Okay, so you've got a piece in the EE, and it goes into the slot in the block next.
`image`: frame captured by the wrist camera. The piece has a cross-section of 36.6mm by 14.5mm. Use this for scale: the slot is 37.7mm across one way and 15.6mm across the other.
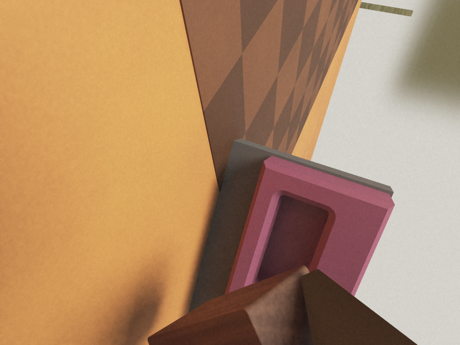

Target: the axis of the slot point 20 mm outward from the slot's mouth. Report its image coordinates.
(271, 292)

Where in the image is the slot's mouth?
(285, 257)

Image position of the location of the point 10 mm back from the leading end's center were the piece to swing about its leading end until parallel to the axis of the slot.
(250, 342)

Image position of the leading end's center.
(262, 313)

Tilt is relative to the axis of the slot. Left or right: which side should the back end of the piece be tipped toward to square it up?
Right

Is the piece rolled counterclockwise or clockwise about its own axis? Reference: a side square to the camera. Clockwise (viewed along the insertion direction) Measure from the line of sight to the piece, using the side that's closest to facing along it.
Clockwise

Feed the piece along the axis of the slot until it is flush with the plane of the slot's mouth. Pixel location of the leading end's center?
(282, 265)

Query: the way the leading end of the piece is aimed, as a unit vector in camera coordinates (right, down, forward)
[0.66, -0.12, 0.74]

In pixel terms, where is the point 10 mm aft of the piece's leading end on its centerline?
(236, 334)

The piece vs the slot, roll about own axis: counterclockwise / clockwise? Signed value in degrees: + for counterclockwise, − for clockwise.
-39

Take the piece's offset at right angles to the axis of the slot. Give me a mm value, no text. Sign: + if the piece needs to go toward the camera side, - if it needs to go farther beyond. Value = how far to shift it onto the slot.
3.1

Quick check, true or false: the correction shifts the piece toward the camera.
True
